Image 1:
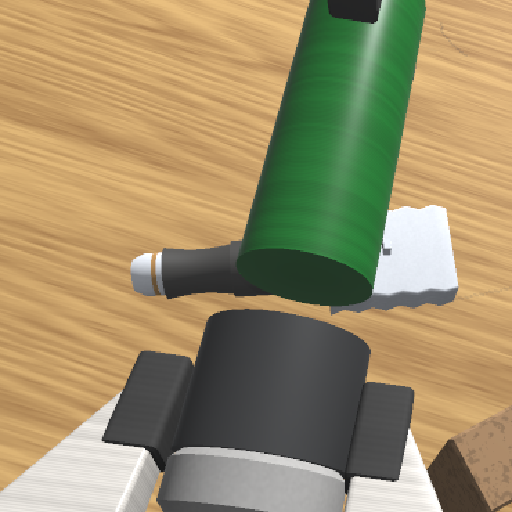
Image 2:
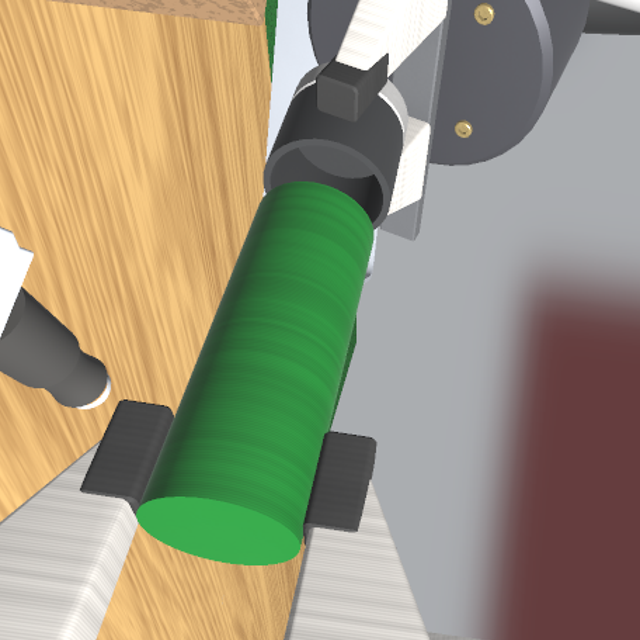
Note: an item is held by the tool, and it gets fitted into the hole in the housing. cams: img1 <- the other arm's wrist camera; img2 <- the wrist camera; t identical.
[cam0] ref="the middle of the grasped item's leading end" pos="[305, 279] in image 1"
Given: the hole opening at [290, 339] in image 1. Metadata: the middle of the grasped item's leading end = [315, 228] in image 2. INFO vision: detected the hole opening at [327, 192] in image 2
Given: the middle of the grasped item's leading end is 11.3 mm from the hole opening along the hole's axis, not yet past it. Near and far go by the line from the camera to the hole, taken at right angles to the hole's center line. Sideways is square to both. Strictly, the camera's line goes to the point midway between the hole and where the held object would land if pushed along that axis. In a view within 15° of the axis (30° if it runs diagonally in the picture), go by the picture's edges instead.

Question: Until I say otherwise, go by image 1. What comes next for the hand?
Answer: It's lined up and straight, so push it straight in.
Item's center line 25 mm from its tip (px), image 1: [332, 162]
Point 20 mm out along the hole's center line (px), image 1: [314, 236]
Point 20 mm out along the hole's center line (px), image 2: [306, 258]
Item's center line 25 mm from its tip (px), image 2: [286, 320]
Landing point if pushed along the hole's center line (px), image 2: [327, 192]
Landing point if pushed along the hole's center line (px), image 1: [291, 339]

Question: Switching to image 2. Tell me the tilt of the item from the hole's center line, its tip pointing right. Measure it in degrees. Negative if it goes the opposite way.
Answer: +0.3
